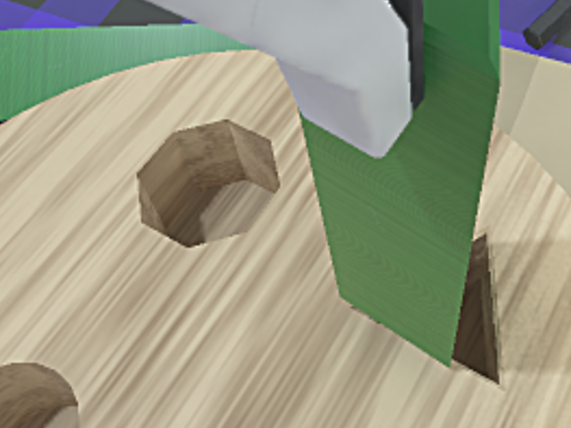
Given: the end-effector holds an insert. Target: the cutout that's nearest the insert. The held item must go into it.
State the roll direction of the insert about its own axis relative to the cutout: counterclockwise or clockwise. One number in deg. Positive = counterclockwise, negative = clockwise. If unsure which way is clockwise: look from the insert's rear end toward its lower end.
-4
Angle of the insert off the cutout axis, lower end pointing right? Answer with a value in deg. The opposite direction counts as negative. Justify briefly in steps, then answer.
Lower end at (413, 301)
50 mm back along its center line: (415, 217)
If it were straight, that would be at (411, 192)
The difference has a component of 5.1 px right
At about 5.57 px/mm, that's 5.1 / 5.57 = 0.9 mm
Its rear end leans asin(0.9 / 50) = 1° that way, so its lower end points left
So: -1
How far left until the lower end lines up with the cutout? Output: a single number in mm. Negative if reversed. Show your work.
Lower end at (413, 301), cutout at (448, 304)
Gap along the axis ≈ 2.4 mm
Pushed straight in, it lands at (413, 305)
Its miss has a component of 34.3 px left
Scale that way ≈ 4.36 px/mm
Offset = 34.3 / 4.36 = 7.9 mm
So: -7.9
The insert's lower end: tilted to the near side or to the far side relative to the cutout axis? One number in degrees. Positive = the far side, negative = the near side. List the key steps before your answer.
Lower end at (413, 301)
50 mm back along its center line: (415, 217)
If it were straight, that would be at (411, 192)
The difference has a component of 23.8 px to the near side
At about 5.03 px/mm, that's 23.8 / 5.03 = 4.7 mm
Its rear end leans asin(4.7 / 50) = 5° that way, so its lower end points to the far side
So: 5
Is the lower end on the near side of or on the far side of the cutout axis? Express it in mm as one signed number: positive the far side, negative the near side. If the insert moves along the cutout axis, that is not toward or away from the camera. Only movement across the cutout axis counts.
-0.4
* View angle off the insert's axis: 16°
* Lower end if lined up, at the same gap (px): (448, 300)
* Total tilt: 6°
